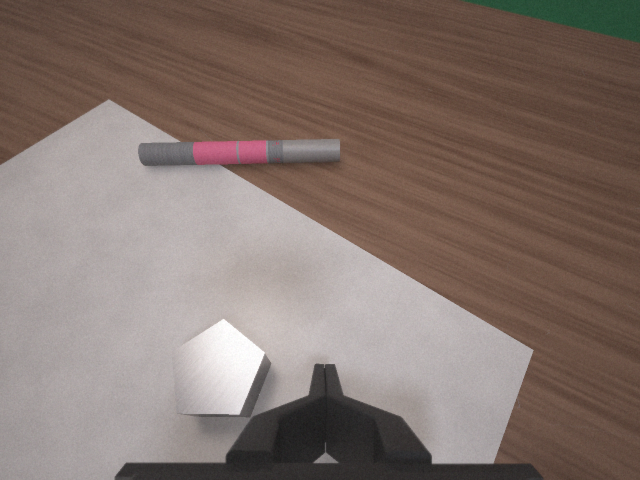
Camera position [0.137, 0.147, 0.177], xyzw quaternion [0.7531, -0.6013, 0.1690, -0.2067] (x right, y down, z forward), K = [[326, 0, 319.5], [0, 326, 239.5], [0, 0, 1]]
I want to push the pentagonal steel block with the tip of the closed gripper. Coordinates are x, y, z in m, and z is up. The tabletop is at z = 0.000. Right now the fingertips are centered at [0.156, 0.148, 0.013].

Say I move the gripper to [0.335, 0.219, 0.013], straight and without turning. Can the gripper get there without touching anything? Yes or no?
No
